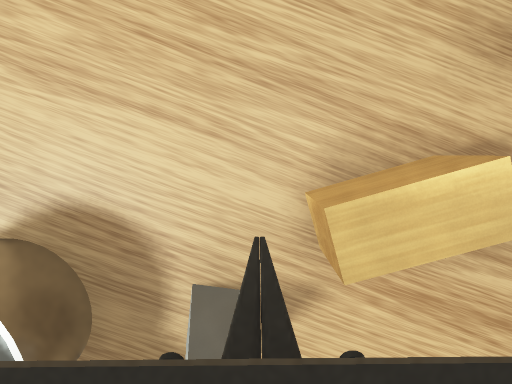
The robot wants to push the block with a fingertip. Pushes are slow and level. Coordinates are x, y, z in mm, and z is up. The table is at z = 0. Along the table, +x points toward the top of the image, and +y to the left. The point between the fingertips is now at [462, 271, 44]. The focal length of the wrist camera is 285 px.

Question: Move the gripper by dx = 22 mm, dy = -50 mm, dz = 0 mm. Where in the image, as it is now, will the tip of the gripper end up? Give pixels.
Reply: [375, 200]

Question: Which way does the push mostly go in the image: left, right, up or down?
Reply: right

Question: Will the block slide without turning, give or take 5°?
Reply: No
